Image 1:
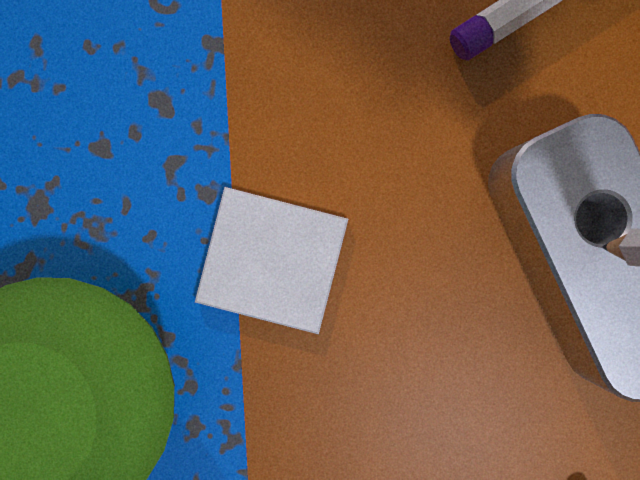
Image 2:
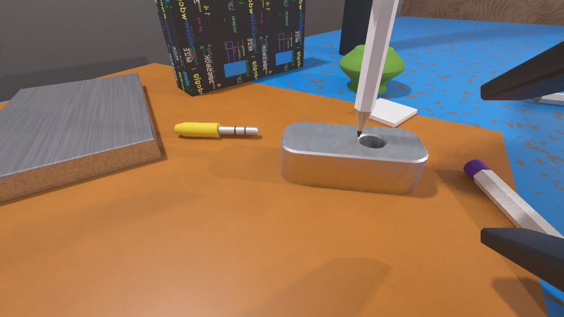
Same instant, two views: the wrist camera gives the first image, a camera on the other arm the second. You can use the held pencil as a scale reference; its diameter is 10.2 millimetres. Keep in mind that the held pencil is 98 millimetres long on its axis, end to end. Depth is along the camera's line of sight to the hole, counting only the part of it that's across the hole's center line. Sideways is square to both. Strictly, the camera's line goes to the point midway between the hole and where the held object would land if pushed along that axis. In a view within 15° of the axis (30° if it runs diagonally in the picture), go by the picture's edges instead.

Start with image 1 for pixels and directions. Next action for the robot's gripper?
Shift the held pencil 7.7 mm up in the image. Then guide it straight in.
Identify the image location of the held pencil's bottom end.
[604, 247]
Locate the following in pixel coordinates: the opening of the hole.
[603, 218]
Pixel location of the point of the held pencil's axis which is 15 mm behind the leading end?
[634, 247]
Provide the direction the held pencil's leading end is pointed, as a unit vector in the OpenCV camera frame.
[0.00, 0.00, 1.00]
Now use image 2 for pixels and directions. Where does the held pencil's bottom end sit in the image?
[358, 136]
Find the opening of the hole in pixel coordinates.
[372, 140]
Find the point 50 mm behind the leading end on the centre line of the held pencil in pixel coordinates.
[377, 39]
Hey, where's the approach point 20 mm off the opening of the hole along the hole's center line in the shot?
[380, 106]
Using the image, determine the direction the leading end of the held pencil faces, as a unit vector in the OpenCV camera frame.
[0.01, 0.81, 0.58]
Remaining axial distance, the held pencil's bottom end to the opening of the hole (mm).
0.2 mm
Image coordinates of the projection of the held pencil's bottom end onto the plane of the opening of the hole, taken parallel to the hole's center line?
[358, 136]
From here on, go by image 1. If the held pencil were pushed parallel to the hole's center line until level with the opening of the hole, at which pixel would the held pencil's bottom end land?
[604, 247]
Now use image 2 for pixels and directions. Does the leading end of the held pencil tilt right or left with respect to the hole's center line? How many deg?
0 degrees
